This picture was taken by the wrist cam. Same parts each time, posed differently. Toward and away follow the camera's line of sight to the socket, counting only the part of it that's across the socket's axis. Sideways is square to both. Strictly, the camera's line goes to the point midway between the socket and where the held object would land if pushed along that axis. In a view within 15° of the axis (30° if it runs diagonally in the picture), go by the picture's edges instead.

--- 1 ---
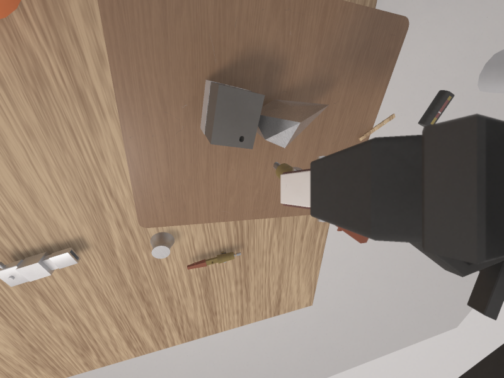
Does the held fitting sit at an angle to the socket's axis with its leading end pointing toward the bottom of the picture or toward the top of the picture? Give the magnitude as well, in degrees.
1° down
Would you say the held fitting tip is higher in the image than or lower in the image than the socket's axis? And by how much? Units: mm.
5.8 mm lower
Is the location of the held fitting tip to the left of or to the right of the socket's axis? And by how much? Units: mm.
10.6 mm right
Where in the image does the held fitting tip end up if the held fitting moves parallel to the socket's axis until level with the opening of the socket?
[251, 143]
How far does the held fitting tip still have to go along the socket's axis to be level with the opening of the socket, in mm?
Can't tell exactly at this size: probably 52 to 76 mm. A closer look would settle it.

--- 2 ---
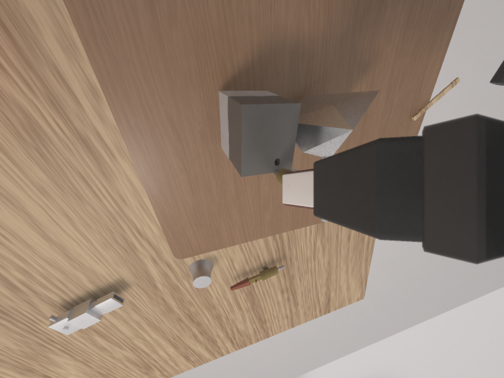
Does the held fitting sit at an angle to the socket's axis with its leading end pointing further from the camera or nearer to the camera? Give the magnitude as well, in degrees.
8° further
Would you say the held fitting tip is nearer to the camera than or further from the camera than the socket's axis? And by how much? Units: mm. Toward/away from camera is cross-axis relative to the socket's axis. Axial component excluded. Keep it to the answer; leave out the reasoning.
5.9 mm further
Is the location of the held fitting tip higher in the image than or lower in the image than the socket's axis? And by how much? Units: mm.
6.8 mm lower
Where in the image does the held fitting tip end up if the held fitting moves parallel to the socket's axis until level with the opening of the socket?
[275, 171]
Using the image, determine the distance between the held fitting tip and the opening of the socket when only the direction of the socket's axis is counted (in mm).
0.9

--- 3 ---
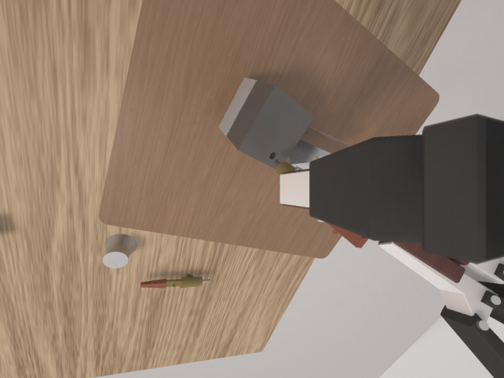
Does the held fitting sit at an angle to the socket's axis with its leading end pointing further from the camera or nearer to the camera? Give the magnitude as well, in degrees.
0°
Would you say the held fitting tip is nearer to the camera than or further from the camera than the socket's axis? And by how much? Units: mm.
0.5 mm nearer
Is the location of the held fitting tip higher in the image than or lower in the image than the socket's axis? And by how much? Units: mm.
2.3 mm lower
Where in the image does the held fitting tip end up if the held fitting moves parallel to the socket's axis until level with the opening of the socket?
[270, 157]
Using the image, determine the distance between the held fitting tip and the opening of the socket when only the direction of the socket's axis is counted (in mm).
11.6

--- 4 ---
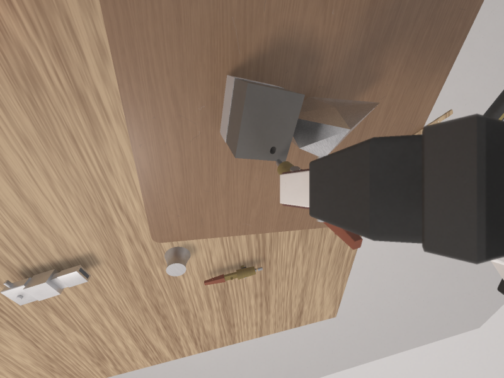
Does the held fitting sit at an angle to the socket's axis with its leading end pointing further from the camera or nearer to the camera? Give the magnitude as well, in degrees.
0°
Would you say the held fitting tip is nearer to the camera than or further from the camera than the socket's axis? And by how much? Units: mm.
7.6 mm further
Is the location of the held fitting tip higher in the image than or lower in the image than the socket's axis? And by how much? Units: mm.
3.9 mm lower
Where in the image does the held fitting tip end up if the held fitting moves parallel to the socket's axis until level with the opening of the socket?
[275, 158]
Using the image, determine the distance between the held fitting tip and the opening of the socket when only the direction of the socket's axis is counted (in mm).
7.3

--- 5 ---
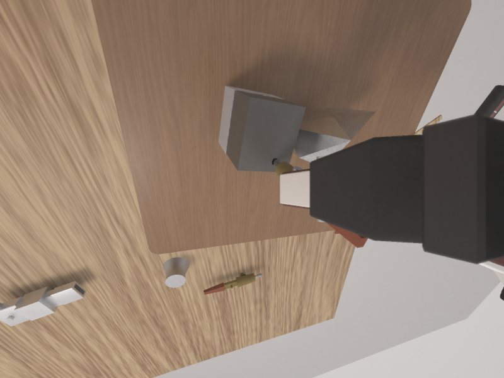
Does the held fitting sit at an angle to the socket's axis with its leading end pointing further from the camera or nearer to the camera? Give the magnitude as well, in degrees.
0°
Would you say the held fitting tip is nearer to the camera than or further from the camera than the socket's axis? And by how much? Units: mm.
0.0 mm
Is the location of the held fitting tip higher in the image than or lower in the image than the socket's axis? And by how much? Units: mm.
0.0 mm
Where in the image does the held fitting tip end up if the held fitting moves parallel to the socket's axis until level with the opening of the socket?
[274, 161]
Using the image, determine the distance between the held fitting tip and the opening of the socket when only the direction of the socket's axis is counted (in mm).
2.2

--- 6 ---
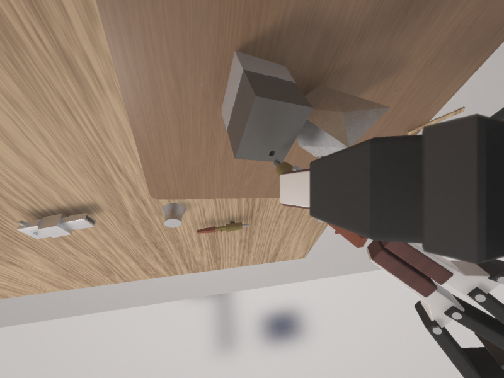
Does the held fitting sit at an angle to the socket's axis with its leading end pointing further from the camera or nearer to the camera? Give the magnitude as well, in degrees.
16° further
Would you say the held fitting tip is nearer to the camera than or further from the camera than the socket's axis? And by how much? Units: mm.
0.2 mm further
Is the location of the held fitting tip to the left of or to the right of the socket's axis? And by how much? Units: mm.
0.2 mm left
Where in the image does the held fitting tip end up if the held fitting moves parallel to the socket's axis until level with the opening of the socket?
[272, 153]
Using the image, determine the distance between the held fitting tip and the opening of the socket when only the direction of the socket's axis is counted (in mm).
11.3

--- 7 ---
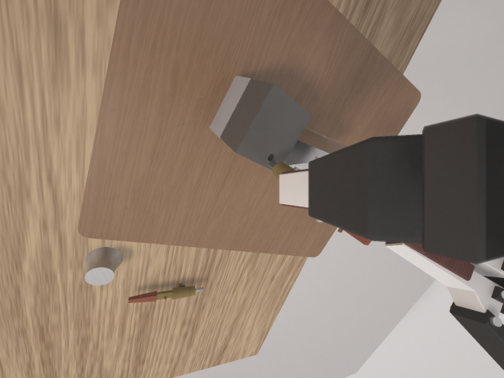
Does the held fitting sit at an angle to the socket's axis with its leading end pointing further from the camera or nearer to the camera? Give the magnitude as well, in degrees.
0°
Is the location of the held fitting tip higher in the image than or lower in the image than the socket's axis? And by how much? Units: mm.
3.5 mm lower
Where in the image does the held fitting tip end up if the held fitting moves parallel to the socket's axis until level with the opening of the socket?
[268, 161]
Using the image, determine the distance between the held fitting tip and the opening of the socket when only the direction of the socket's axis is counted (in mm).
4.5

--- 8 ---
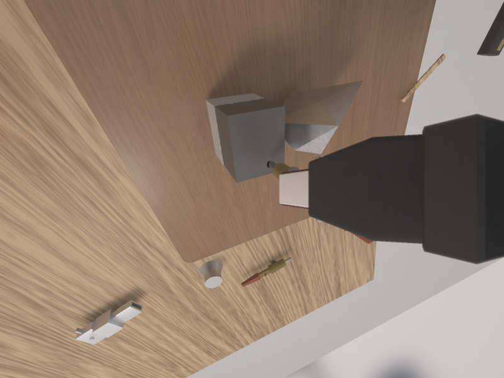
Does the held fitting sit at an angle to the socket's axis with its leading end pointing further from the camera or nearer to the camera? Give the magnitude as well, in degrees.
2° nearer
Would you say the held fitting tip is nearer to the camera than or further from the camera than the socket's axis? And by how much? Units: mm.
4.1 mm nearer
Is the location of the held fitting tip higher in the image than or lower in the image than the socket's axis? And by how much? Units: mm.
1.0 mm higher
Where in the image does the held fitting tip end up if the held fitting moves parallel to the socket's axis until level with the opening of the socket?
[267, 160]
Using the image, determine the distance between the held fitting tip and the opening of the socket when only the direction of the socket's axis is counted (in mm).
7.1
